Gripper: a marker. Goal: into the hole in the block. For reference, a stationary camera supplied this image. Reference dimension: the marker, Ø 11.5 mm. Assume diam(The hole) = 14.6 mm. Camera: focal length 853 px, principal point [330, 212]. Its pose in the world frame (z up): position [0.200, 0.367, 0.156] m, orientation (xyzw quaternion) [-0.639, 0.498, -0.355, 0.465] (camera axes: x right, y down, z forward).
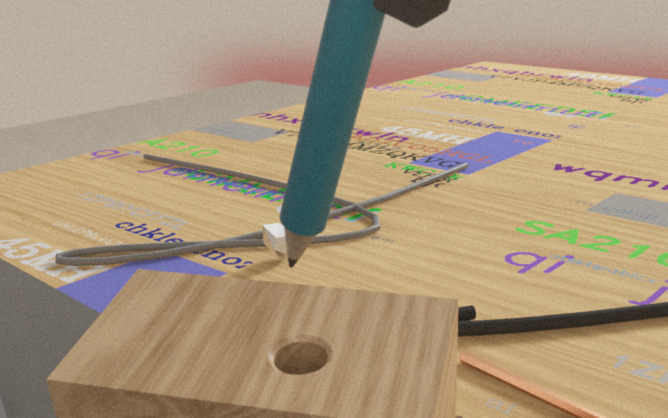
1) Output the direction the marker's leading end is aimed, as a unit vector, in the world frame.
[0.28, 0.30, -0.91]
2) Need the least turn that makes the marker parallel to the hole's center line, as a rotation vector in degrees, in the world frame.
[-17, 7, -3]
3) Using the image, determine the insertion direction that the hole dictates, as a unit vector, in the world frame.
[0.18, 0.00, -0.98]
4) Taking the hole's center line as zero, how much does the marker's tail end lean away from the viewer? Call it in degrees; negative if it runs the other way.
-12
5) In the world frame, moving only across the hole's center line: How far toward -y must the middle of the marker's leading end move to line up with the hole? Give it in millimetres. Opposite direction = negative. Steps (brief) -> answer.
Move to the right ≈ 0.4 mm, along [0.32, -0.94, 0.06]
Move away from the viewer ≈ 0.4 mm, along [0.93, 0.33, 0.17]
y: 0.4 × -0.94 + 0.4 × 0.33 = -0.2 mm
Final answer: 0.2
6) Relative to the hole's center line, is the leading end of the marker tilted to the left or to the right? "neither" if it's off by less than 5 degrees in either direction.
Left
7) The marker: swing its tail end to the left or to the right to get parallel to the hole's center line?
Left
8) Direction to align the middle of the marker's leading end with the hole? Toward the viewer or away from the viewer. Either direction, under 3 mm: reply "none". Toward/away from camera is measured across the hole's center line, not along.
none
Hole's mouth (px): [300, 354]
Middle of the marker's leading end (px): [291, 266]
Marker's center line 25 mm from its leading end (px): [310, 188]
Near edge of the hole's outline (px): [301, 371]
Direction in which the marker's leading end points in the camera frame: [-0.21, 0.76, 0.62]
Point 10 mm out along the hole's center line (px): [297, 323]
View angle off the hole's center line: 53 degrees
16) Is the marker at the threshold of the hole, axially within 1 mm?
No
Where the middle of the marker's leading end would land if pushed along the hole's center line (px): [298, 355]
